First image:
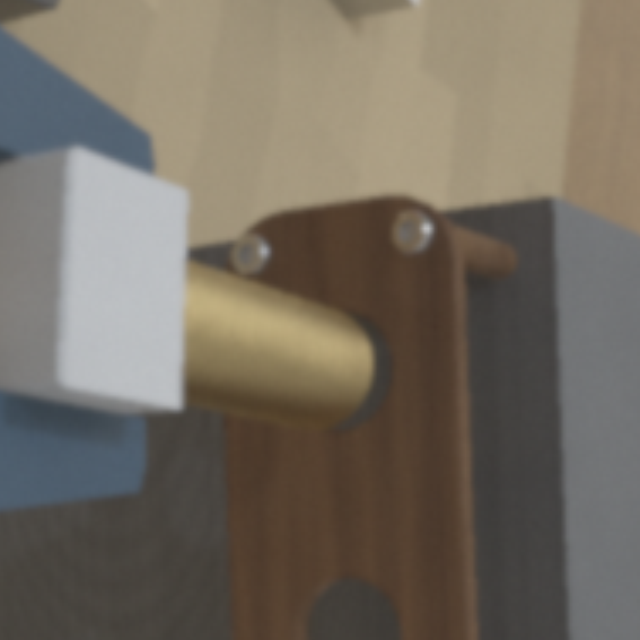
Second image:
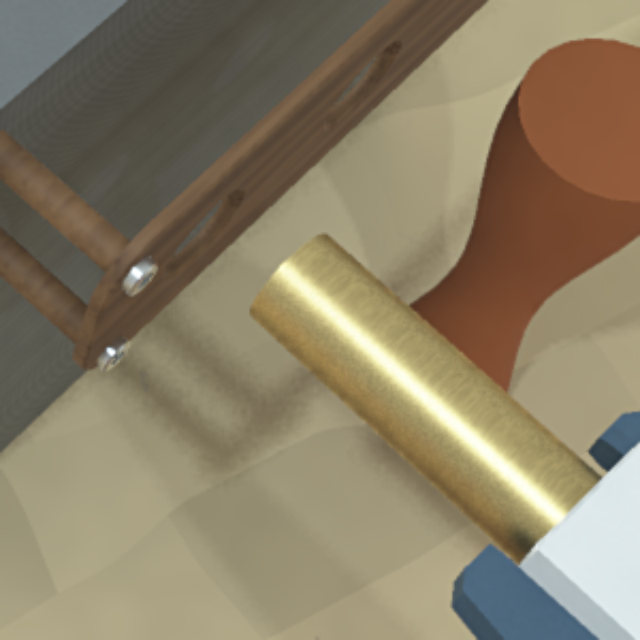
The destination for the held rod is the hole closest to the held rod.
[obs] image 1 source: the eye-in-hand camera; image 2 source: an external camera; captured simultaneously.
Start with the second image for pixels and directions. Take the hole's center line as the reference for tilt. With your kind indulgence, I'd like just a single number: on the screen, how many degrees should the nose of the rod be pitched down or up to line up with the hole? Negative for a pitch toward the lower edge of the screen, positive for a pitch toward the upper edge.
-2°
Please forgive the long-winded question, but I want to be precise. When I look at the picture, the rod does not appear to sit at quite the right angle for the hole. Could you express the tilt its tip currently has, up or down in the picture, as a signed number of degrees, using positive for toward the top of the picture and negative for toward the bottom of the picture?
+2°
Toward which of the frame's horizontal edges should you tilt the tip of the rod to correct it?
Toward the bottom edge
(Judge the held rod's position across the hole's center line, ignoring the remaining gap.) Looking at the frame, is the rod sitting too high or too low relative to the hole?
Too high
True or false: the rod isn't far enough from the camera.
True
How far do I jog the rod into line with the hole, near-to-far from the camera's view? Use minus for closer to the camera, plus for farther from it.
+3.4 mm
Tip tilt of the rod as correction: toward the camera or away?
As correction, the tip should be tilted 3° toward the camera.
